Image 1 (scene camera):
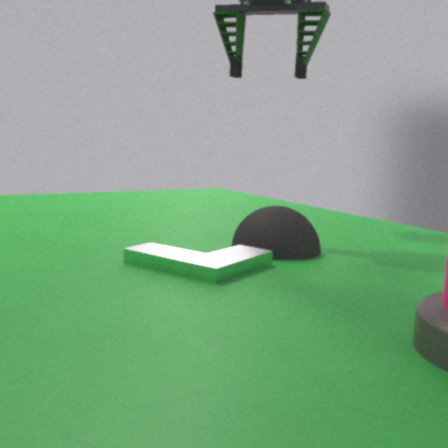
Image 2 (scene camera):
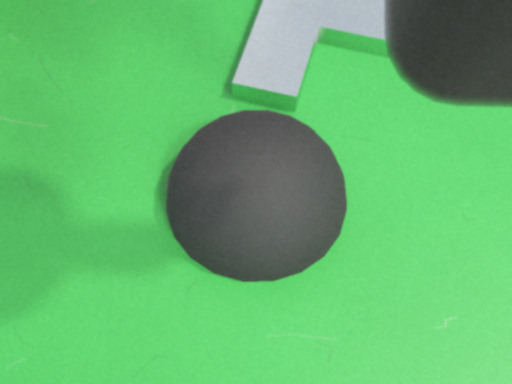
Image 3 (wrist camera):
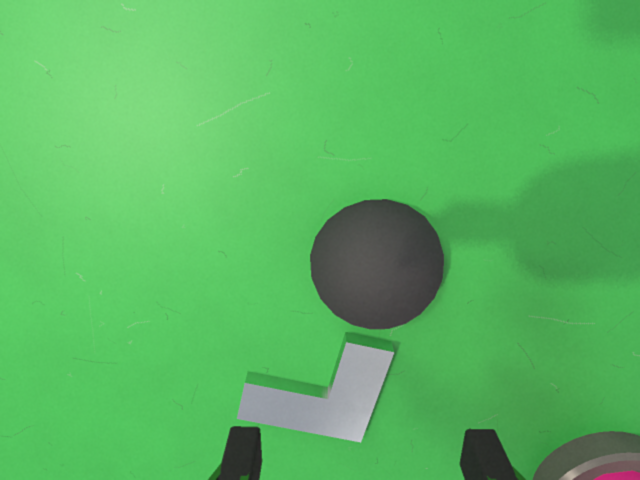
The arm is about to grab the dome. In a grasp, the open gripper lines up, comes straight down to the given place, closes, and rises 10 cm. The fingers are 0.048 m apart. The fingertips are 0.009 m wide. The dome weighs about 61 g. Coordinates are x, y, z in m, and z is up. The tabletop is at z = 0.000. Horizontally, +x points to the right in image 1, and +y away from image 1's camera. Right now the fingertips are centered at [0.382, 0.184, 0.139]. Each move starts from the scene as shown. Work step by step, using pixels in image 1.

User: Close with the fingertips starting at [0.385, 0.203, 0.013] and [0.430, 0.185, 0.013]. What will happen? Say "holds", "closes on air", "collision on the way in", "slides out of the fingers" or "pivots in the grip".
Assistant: Open fingertips: [261, 225] and [314, 231]
Their height above the table: 0.013 m
Way in: clear.
The fingers overlap it by 0.009 m from their tips.
They meet a corner or a slope.
That's too steep for friction to hold.
Answer: slides out of the fingers

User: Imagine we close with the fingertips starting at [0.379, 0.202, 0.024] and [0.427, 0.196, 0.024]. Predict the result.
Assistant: Open fingertips: [254, 213] and [309, 217]
Their height above the table: 0.024 m
Way in: clear.
Between the pads: nothing. They close 0.005 m to the side of it.
Answer: The fingers miss it, and close on air.
